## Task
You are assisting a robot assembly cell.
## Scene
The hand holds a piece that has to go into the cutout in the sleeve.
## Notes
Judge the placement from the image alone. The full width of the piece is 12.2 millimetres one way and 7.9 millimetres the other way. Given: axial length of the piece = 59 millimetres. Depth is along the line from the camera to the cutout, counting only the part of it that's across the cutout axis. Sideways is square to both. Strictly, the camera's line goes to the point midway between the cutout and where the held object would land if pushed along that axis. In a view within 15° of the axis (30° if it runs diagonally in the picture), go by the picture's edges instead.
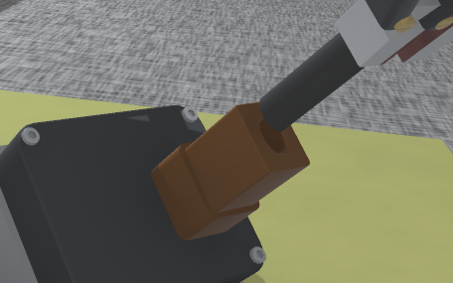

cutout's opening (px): (273, 134)
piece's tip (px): (272, 114)
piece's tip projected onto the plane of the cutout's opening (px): (259, 124)
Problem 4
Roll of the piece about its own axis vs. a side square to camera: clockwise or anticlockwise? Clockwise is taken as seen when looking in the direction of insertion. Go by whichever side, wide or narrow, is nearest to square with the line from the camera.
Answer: clockwise
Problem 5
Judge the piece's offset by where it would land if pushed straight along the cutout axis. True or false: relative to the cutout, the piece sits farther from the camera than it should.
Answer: False
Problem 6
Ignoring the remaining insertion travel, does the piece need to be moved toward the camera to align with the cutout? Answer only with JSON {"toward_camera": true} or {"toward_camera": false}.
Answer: {"toward_camera": false}
